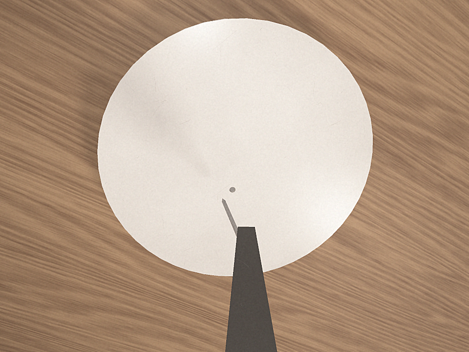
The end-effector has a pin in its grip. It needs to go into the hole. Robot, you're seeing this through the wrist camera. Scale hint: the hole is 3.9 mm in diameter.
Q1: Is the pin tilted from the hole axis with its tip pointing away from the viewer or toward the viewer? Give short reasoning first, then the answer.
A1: If it were straight, the pin would be seen about 29° from end-on
It's seen about 32° from end-on
Its rear end leans 32 - 29 = 3° away from the viewer, so its tip points toward the viewer
Answer: Toward
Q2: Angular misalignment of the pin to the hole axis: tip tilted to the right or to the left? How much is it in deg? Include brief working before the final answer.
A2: Tip at (222,198)
30 mm back along its center line: (234,227)
If it were straight, that would be at (226,227)
The difference has a component of 8.4 px to the right
At about 1.97 px/mm, that's 8.4 / 1.97 = 4.3 mm
Its rear end leans asin(4.3 / 30) = 8° that way, so its tip points to the left
Answer: 8° left
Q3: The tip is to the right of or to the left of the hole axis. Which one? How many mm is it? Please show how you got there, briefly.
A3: Tip at (222,198), hole at (232,189)
Gap along the axis ≈ 12.5 mm
Pushed straight in, it lands at (221,189)
Its miss has a component of 11.0 px to the left
Scale that way ≈ 1.62 px/mm
Offset = 11.0 / 1.62 = 6.8 mm
Answer: 6.8 mm left
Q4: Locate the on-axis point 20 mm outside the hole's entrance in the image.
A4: (235,205)
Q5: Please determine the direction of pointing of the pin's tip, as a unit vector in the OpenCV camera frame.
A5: [-0.24, -0.43, 0.87]
